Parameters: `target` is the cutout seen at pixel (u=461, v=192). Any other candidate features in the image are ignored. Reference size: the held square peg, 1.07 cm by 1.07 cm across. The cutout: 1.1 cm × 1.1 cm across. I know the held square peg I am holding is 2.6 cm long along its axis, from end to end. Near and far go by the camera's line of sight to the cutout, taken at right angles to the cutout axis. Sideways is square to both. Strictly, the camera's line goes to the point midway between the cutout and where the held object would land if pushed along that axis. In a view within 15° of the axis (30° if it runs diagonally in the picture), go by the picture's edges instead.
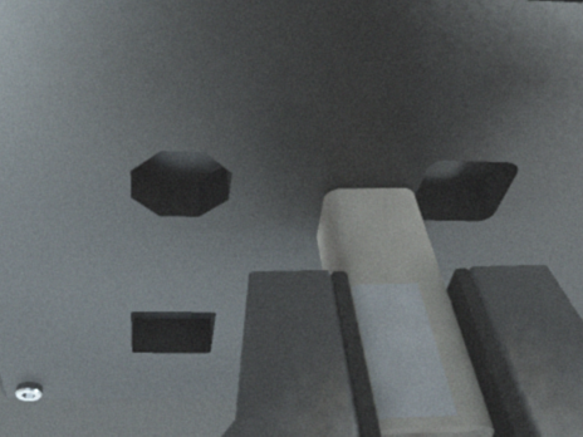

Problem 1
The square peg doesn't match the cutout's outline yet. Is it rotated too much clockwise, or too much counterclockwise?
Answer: It's rotated too much counterclockwise.
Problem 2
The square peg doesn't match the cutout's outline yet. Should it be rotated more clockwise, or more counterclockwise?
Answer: It should be rotated more clockwise.
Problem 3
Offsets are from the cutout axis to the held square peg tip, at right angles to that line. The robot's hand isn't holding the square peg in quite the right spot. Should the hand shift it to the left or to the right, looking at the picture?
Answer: It should shift it to the right.
